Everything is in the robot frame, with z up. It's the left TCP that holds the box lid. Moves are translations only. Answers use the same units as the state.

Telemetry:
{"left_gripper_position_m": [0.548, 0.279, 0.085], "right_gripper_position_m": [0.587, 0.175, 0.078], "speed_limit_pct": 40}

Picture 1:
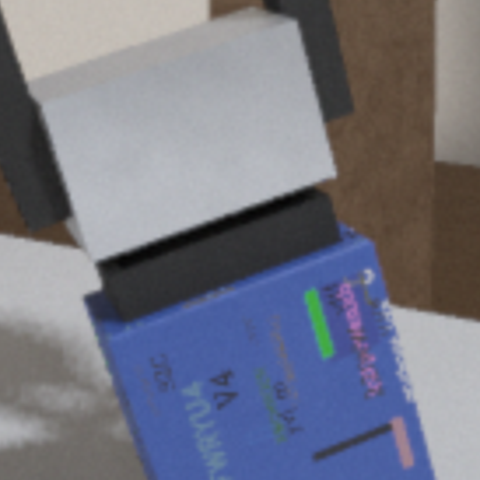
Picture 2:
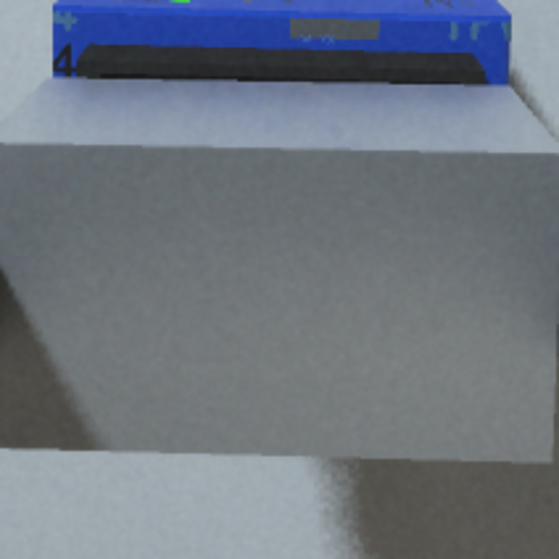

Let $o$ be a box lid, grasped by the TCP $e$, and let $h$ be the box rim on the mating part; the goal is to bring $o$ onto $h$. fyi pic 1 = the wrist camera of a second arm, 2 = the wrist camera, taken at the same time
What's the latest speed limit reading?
40%

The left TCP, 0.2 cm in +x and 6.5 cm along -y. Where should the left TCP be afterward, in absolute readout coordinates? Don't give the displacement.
[0.550, 0.214, 0.085]
